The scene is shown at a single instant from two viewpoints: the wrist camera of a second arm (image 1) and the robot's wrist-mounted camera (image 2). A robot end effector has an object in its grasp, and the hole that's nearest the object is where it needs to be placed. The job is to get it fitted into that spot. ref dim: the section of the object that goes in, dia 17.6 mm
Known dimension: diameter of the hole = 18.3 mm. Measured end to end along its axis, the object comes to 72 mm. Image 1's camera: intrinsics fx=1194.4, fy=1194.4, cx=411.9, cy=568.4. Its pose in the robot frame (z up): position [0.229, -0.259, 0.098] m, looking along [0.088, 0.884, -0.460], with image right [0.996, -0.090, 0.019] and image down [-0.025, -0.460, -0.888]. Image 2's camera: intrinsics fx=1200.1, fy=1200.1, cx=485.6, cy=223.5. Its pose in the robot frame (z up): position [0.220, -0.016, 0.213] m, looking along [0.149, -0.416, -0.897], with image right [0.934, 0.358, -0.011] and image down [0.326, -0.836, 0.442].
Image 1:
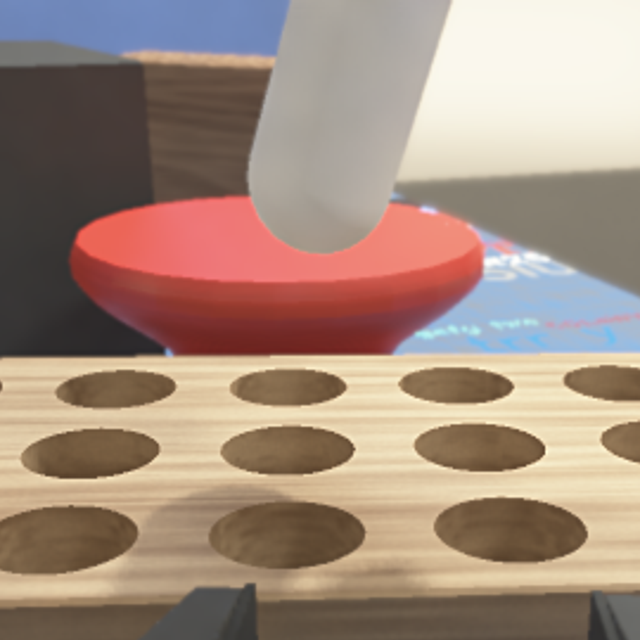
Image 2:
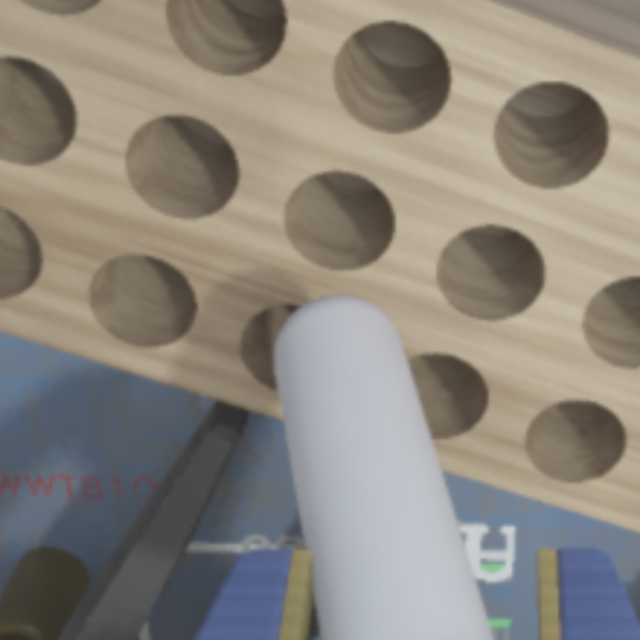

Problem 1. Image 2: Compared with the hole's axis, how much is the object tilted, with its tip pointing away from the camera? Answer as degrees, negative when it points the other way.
-4
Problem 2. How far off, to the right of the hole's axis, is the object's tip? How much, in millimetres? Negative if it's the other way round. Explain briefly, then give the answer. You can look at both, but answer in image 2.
Tip at (329, 319), hole at (339, 221)
Gap along the axis ≈ 27.5 mm
Pushed straight in, it lands at (351, 233)
Its miss has a component of 13.8 px to the right
Scale that way ≈ 6.17 px/mm
Offset = 13.8 / 6.17 = 2.2 mm
Final answer: +2.2
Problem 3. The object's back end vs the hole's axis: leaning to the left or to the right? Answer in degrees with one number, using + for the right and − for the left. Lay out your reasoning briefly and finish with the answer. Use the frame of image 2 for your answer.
Tip at (329, 319)
50 mm back along its center line: (397, 599)
If it were straight, that would be at (268, 562)
The difference has a component of 135.8 px to the right
At about 9.28 px/mm, that's 135.8 / 9.28 = 14.6 mm
Its back end leans asin(14.6 / 50) = 17° that way, so its tip points to the left
Final answer: +17
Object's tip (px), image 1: (300, 247)
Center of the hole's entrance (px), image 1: (288, 449)
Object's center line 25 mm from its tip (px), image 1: (360, 41)
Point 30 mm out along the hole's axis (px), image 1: (281, 225)
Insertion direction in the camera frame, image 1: [-0.02, 0.89, 0.46]
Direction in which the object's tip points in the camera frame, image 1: [-0.32, 0.84, 0.45]
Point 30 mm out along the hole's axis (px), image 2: (314, 316)
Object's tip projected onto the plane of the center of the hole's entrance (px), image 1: (305, 452)
